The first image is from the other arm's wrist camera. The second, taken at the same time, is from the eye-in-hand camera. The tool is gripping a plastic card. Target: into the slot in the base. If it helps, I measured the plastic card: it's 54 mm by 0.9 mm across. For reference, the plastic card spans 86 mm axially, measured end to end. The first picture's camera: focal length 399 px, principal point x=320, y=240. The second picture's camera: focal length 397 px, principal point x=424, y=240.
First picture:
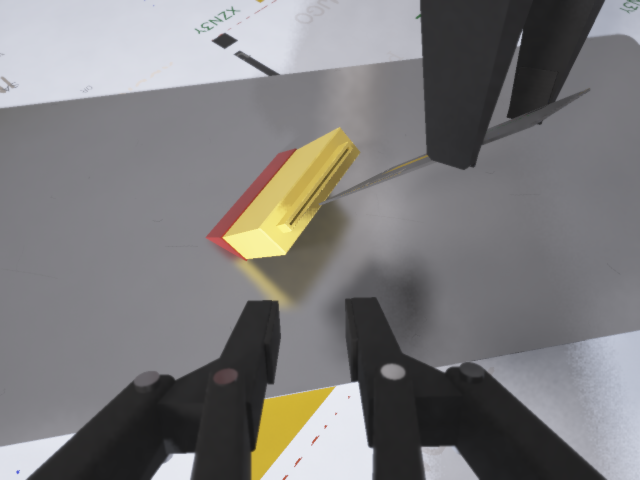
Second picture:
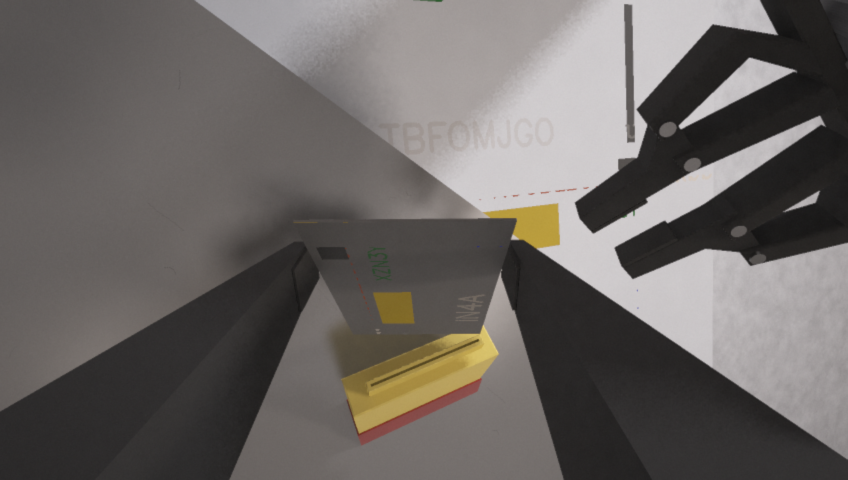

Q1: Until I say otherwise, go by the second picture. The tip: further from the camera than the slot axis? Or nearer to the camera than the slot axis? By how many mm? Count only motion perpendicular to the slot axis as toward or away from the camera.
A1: Further, 5 mm
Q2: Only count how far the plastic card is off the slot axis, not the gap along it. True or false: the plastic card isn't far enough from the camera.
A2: False
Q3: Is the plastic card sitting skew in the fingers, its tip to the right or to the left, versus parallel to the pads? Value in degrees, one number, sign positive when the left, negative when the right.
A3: 0.0
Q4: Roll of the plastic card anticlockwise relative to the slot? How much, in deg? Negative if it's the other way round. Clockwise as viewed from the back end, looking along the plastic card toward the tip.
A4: -24.0
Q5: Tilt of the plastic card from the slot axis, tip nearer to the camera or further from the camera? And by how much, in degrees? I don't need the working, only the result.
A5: Further, 3.6 degrees
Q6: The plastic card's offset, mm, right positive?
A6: -8 mm
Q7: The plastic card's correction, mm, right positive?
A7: 8 mm
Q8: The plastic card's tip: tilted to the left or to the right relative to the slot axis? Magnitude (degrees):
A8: Right, 5.2 degrees
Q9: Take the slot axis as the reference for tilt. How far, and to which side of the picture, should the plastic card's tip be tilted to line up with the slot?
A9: 5.2° to the left
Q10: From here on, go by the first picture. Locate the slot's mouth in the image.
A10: x=321, y=183
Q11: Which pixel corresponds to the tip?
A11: x=359, y=184
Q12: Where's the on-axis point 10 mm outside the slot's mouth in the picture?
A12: x=333, y=179
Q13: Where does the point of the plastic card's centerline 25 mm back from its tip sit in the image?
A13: x=401, y=168
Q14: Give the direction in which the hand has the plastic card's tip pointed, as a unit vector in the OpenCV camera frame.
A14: [-0.61, 0.16, 0.77]
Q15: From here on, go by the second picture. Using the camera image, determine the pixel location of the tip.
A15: x=416, y=333
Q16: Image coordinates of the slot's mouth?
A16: x=427, y=361
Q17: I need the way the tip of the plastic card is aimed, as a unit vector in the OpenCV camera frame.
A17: [0.02, 0.52, 0.85]
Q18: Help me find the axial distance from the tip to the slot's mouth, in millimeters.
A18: 18 mm
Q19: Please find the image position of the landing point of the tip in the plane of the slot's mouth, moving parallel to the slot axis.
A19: x=413, y=347
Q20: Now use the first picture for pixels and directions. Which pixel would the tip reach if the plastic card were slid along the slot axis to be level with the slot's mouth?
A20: x=335, y=191
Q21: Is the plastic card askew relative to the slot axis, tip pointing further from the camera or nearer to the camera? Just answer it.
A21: Nearer
